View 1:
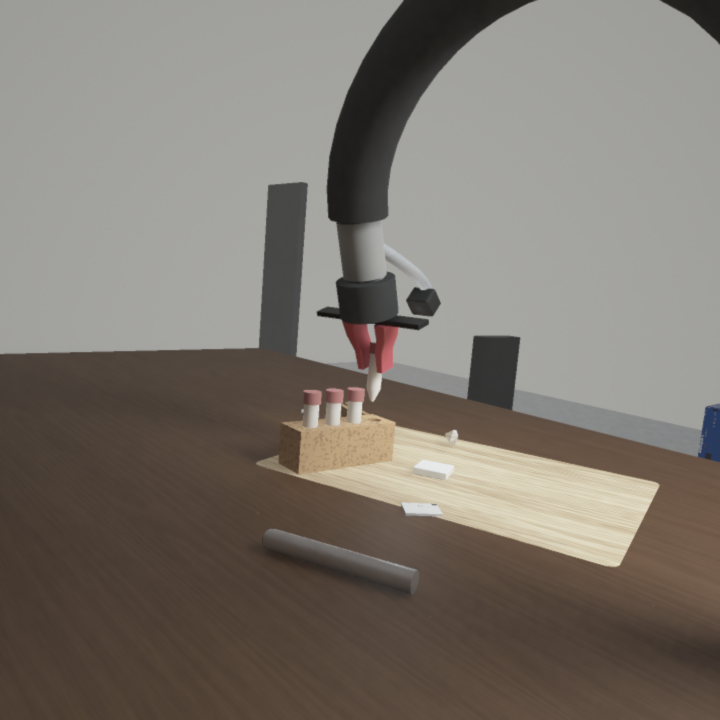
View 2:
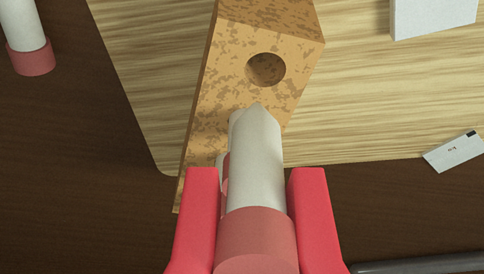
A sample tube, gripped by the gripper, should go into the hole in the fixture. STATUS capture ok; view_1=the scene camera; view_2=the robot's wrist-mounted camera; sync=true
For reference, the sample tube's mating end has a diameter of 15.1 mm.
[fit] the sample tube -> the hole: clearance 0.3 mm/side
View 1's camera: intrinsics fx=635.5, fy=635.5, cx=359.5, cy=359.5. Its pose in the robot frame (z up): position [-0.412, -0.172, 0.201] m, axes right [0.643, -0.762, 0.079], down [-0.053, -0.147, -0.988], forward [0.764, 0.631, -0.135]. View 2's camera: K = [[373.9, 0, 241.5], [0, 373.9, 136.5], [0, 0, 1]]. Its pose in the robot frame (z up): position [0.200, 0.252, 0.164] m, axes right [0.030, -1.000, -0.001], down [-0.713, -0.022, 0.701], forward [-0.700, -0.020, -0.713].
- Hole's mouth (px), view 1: [373, 419]
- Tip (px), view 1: [371, 401]
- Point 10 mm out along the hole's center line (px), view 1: [374, 410]
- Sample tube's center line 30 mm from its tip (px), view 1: [375, 373]
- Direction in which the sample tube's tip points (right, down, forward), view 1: [-0.11, 0.99, 0.04]
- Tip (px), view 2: [256, 106]
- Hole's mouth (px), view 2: [265, 70]
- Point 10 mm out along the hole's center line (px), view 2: [266, 86]
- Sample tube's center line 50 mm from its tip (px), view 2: [256, 227]
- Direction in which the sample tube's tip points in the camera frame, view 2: [0.03, -0.63, 0.78]
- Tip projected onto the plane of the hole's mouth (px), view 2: [254, 72]
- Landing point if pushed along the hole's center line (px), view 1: [370, 419]
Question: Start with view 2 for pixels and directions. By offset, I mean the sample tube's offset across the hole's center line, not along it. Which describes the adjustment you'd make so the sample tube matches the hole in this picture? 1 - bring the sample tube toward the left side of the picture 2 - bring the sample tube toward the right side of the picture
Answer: 2
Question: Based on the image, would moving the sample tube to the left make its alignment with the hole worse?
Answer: Yes
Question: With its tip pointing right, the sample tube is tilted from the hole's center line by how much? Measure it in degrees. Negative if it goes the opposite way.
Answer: 1
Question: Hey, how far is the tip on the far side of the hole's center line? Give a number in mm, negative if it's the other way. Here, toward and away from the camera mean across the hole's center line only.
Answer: 0.6
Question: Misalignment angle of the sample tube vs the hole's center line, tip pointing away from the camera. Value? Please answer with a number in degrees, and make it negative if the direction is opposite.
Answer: 5
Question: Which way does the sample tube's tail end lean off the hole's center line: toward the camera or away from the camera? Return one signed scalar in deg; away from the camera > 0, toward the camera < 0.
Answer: -5
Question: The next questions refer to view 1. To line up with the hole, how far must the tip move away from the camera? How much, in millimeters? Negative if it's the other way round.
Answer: -1.5
